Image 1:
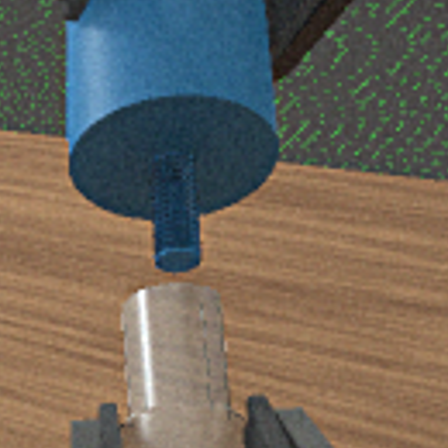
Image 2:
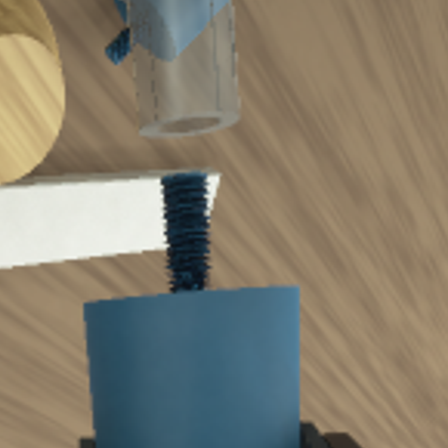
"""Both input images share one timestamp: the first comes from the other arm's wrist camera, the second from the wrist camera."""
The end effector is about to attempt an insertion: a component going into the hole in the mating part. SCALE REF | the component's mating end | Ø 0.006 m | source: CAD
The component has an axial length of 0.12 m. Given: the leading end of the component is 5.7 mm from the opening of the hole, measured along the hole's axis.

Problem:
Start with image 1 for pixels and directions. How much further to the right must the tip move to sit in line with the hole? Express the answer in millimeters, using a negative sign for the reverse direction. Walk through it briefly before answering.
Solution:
Tip at [178, 262], hole at [171, 305]
Gap along the axis ≈ 5.7 mm
Pushed straight in, it lands at [181, 305]
Its miss has a component of 10.4 px to the right
Scale that way ≈ 8.32 px/mm
Offset = 10.4 / 8.32 = 1.2 mm
=> -1.2
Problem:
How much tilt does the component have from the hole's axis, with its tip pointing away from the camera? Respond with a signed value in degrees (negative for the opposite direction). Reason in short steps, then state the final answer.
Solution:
Tip at [178, 262]
30 mm back along its center line: [166, 54]
If it were straight, that would be at [160, 50]
The difference has a component of 4.2 px further from the camera
At about 5.2 px/mm, that's 4.2 / 5.2 = 0.8 mm
Its rear end leans asin(0.8 / 30) = 2° that way, so its tip points nearer to the camera
=> -2
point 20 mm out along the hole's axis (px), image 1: [159, 159]
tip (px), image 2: [184, 176]
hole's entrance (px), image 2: [188, 125]
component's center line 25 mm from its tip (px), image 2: [193, 388]
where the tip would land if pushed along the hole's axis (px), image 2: [180, 125]
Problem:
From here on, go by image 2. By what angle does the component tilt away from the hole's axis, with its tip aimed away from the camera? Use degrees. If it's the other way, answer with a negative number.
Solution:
0
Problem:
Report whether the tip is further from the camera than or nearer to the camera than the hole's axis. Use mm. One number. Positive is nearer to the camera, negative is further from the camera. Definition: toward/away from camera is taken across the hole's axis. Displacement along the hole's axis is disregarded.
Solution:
0.8
